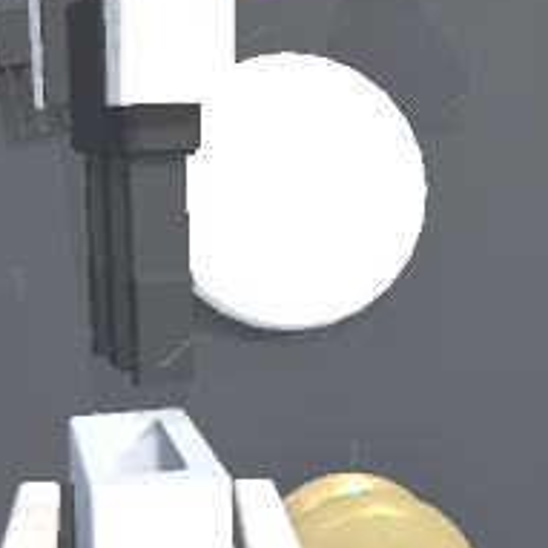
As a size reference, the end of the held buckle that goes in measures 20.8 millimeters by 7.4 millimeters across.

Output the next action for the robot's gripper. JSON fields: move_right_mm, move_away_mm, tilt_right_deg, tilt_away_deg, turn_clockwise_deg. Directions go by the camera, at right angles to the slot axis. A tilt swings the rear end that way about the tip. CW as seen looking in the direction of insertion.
{"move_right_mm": -0.2, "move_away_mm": 0.2, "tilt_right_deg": 0, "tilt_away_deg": 0, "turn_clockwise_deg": 10}

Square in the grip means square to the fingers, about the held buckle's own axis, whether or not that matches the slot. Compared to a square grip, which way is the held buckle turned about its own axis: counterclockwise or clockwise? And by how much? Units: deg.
0 degrees

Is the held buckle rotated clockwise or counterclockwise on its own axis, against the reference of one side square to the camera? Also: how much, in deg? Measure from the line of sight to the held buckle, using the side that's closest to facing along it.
Counterclockwise, 19 degrees
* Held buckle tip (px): (140, 365)
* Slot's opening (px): (141, 444)
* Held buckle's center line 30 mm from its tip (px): (131, 129)
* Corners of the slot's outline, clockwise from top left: (100, 422), (158, 417), (189, 469), (121, 475)
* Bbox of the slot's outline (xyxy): [100, 417, 189, 475]
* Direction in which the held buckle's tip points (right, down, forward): [0.04, 1.00, 0.05]
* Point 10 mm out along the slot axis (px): (138, 366)
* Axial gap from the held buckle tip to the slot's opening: 10.2 mm
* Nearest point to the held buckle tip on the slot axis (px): (138, 365)
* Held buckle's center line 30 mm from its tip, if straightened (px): (131, 129)
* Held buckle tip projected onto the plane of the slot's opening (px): (143, 444)
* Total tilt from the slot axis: 0 degrees
